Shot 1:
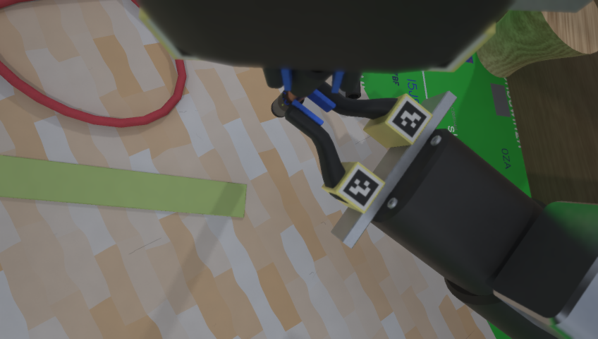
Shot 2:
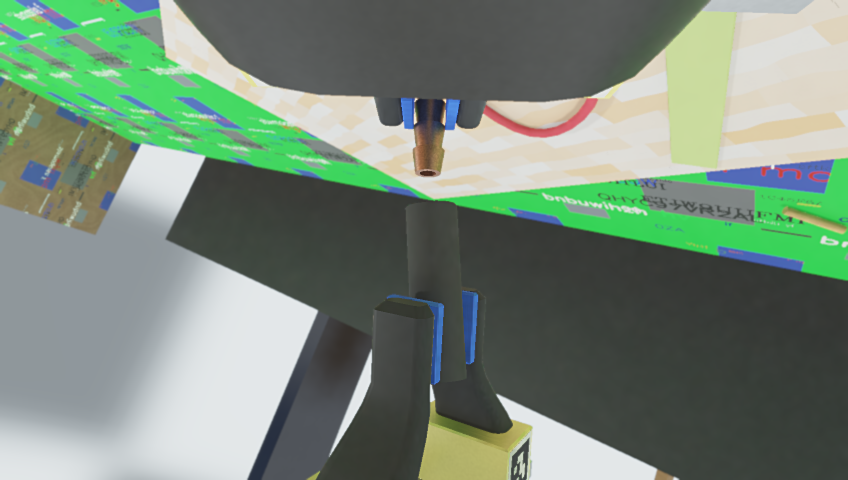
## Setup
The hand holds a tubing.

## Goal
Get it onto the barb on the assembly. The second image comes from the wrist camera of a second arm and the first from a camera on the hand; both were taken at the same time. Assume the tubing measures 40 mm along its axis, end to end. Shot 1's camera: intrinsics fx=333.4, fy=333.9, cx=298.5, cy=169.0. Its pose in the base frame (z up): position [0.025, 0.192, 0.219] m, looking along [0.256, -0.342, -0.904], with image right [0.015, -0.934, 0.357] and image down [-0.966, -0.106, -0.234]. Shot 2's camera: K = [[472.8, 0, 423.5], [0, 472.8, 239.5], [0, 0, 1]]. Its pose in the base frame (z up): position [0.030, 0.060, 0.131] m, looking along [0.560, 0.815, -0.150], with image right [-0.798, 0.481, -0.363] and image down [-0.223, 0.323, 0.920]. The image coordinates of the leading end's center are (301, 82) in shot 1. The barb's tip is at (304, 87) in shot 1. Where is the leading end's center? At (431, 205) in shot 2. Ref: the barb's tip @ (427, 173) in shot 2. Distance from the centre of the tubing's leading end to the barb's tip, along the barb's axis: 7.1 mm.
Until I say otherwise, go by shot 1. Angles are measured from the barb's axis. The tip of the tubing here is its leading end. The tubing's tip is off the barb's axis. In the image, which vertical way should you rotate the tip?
Down

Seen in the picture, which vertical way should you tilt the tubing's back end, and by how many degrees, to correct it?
Up, 2°

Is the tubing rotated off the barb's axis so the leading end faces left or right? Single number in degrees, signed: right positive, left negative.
5

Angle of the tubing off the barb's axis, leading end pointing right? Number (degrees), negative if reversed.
5

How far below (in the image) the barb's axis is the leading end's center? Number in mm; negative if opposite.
-0.7

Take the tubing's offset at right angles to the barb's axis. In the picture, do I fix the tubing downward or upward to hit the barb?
Fix it downward in the picture.

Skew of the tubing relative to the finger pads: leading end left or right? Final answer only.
left
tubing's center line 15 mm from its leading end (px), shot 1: (306, 74)
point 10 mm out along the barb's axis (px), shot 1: (309, 82)
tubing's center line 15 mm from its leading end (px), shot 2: (434, 268)
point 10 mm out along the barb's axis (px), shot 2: (426, 214)
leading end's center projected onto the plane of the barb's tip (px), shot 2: (432, 177)
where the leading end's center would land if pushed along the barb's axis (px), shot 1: (297, 85)

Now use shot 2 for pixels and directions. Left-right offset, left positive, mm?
-1.1 mm

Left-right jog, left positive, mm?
1.1 mm
